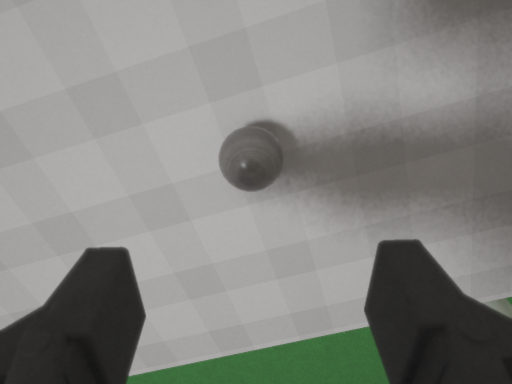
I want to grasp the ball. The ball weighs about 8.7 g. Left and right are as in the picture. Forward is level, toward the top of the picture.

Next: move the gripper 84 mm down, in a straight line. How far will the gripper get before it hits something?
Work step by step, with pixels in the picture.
Path of the gripper's tip: (254, 281) to (251, 145)
Height above the table: 97 mm to 13 mm
Nothing is in the way.
Answer: All the way
